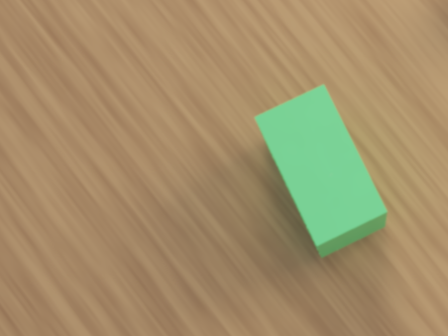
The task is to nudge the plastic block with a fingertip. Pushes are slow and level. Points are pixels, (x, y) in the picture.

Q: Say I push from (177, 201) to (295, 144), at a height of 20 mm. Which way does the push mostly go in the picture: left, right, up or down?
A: right

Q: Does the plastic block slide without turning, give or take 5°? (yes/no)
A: no
